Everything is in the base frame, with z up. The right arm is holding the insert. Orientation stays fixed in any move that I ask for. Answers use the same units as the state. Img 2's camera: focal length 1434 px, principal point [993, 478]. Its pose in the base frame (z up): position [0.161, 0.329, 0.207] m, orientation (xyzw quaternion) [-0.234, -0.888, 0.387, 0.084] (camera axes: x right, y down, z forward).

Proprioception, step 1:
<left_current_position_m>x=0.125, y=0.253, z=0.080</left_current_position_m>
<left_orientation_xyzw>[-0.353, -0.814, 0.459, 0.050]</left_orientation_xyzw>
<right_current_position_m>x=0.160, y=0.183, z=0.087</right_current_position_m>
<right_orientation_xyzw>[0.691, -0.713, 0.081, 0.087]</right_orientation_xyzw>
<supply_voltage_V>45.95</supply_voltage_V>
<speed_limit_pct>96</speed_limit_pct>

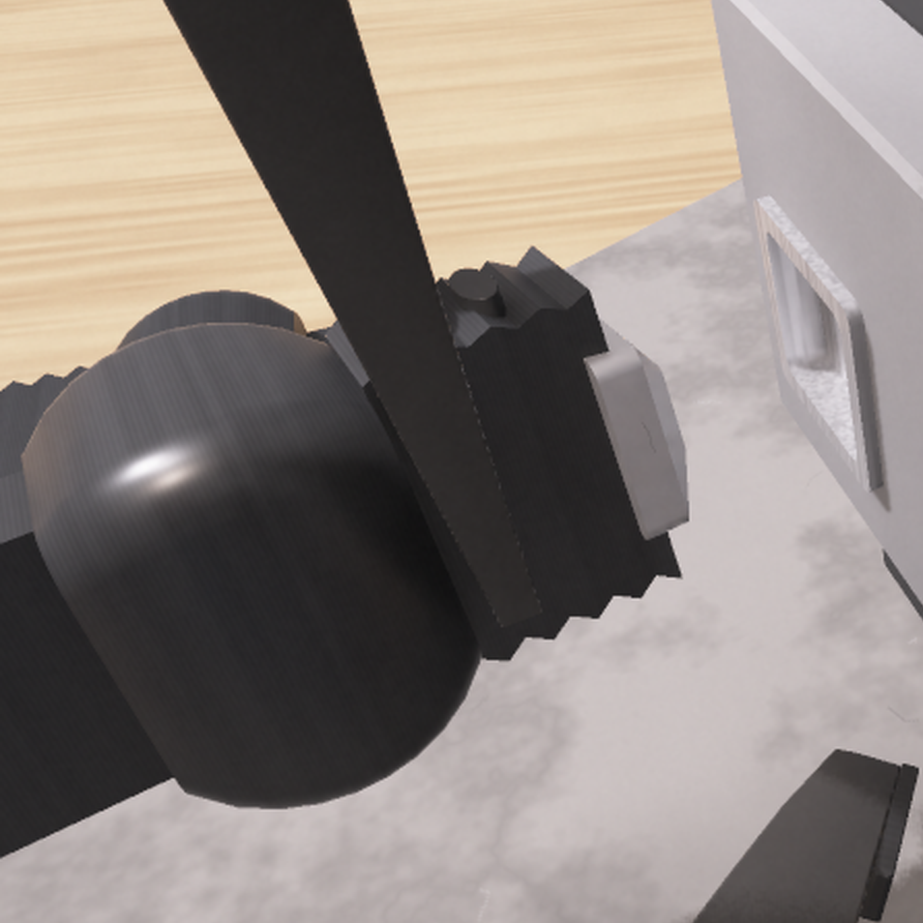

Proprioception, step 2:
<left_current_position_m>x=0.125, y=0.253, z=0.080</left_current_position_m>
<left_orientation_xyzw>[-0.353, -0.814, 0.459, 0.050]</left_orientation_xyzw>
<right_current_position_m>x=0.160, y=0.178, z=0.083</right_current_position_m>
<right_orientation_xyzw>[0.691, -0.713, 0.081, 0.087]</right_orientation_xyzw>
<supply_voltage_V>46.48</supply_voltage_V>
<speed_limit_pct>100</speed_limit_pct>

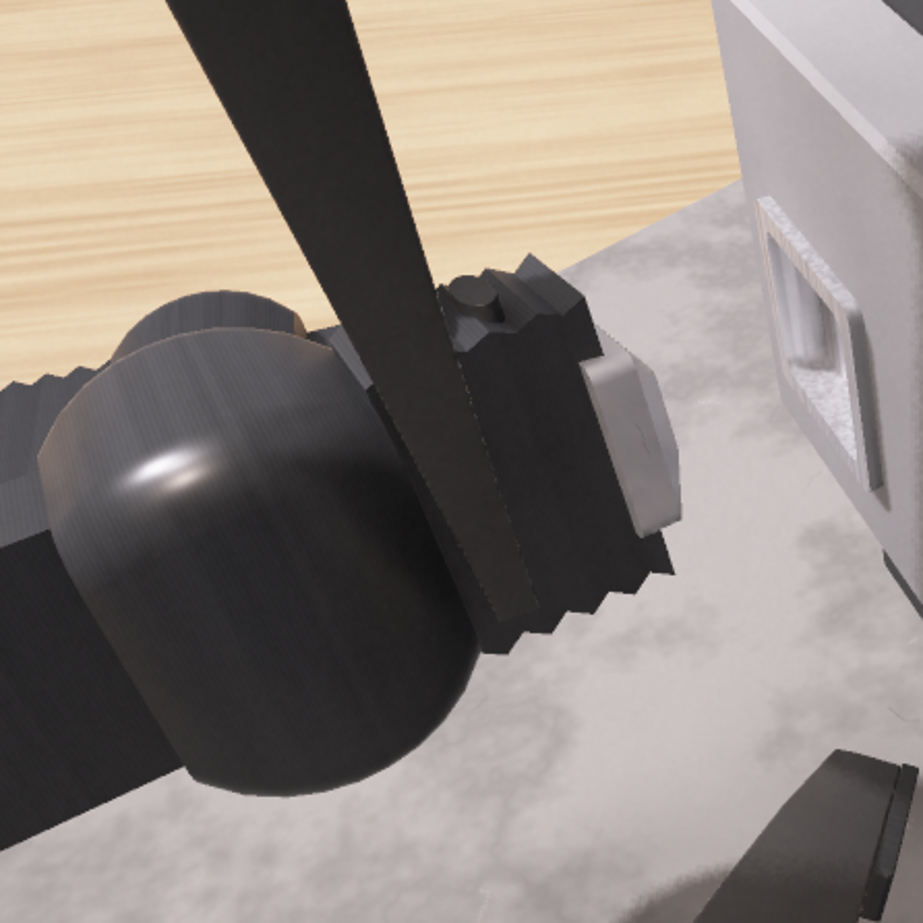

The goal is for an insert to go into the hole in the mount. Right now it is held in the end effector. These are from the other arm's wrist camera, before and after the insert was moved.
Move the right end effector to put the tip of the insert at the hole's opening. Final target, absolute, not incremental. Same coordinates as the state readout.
x=0.136, y=0.177, z=0.081
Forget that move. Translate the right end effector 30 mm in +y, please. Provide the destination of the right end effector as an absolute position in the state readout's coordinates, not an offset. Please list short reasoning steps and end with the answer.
Now at x=0.160, y=0.178, z=0.083
Move by x=0.000, y=0.030, z=0.000
x: 0.160 + 0.000 = 0.160
y: 0.178 + 0.030 = 0.208
z: 0.083 + 0.000 = 0.083
Answer: x=0.160, y=0.208, z=0.083
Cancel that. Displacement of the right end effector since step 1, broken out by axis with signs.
x=0.000, y=-0.005, z=-0.004
